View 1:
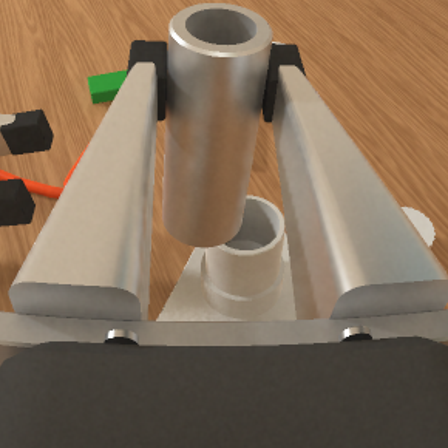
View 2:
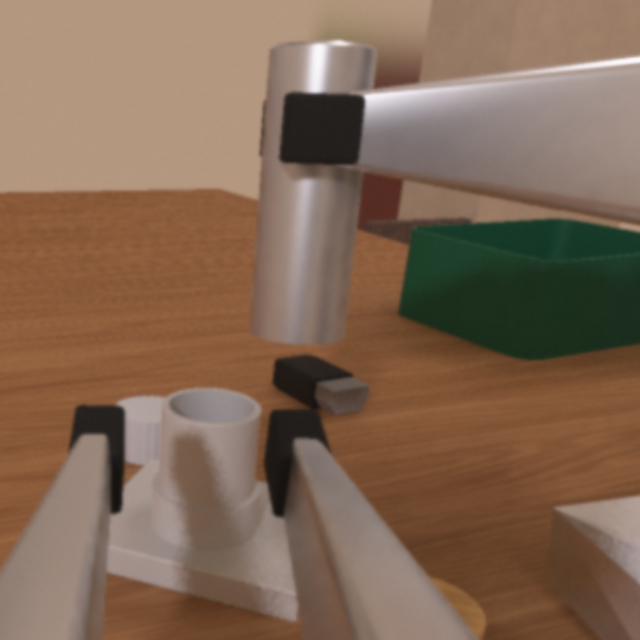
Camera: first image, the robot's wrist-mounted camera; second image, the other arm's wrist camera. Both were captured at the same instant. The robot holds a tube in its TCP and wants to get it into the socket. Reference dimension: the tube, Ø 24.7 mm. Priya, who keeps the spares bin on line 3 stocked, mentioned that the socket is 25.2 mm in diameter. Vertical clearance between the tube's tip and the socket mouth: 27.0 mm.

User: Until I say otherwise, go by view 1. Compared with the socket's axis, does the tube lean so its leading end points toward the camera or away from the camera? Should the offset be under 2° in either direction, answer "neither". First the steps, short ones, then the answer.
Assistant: If it were straight, the tube would be seen about 41° from end-on
It's seen about 41° from end-on
Its back end leans 41 - 41 = 0°
Answer: neither

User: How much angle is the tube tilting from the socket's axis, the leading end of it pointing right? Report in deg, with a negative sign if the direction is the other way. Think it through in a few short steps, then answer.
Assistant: Leading end at [202, 216]
50 mm back along its center line: [215, 84]
If it were straight, that would be at [199, 84]
The difference has a component of 16.2 px right
At about 3.96 px/mm, that's 16.2 / 3.96 = 4.1 mm
Its back end leans asin(4.1 / 50) = 5° that way, so its leading end points left
Answer: -5

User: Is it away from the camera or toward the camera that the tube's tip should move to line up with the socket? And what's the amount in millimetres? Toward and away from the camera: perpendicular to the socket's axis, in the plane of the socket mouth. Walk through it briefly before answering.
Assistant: View 1: leading end at [202, 216], socket at [245, 223]
View 2: leading end at [296, 334], socket at [211, 405]
Let g be the gap along the axis, d the offset away from view 1's camera, and s the offset to the right in view 1
s ≈ -14.4 mm
In view 1 it looks 1.4 mm out along the axis: 0.65 g + 0.76 d + 0.04 s = 1.4
In view 2 it looks 19.9 mm out along the axis: 0.93 g - 0.01 d + 0.37 s = 19.9
Solving: g = 26.9 mm, d = -20.4 mm
Answer: 20.4 mm away
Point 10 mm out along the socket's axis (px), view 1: [246, 205]
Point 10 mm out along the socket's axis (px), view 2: [213, 373]
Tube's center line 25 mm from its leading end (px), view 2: [305, 235]
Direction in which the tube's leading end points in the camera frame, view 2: [-0.03, 0.93, 0.35]
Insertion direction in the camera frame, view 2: [-0.03, 0.90, 0.43]
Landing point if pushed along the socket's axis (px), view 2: [285, 428]
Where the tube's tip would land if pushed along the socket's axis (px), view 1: [203, 267]

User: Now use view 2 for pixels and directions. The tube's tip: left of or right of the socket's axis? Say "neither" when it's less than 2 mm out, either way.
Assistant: Right

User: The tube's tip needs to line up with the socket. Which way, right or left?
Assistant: Left

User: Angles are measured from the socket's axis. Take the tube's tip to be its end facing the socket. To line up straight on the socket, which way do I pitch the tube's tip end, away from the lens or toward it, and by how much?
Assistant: Away from the lens, 5°

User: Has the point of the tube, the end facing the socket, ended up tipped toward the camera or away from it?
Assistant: Toward the camera

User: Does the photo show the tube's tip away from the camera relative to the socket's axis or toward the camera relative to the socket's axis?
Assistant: Toward

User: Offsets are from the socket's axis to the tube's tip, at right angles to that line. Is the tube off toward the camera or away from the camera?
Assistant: toward the camera
